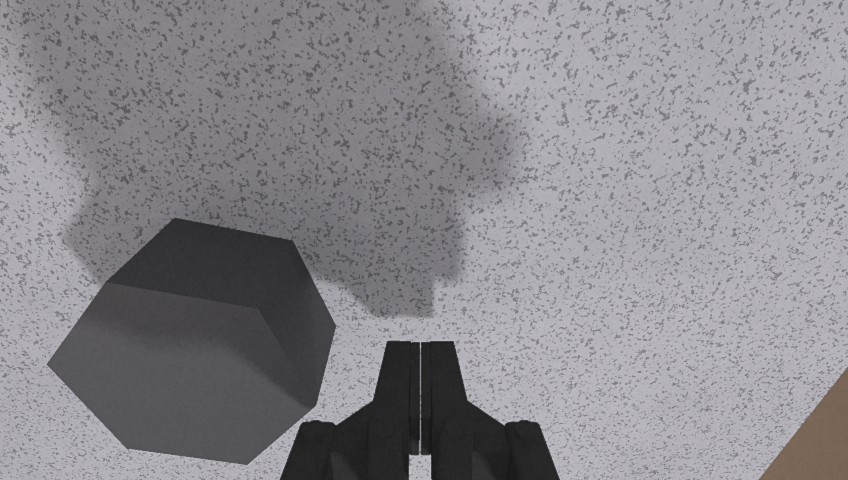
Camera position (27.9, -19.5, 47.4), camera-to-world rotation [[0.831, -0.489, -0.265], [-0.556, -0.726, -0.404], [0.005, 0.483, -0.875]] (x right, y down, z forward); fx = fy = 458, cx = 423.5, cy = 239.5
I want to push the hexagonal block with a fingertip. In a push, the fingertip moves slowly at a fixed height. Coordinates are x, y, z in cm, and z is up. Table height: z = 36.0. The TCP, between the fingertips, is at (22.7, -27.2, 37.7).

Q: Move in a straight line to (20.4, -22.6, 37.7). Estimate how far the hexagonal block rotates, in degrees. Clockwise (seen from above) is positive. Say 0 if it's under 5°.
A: -22

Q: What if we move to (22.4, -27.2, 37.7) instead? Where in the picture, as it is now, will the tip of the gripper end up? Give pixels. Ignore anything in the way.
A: (411, 364)

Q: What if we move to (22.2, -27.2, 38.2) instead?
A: (404, 380)

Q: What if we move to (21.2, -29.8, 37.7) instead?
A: (426, 432)

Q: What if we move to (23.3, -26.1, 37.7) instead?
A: (416, 327)

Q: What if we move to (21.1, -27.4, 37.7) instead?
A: (378, 387)
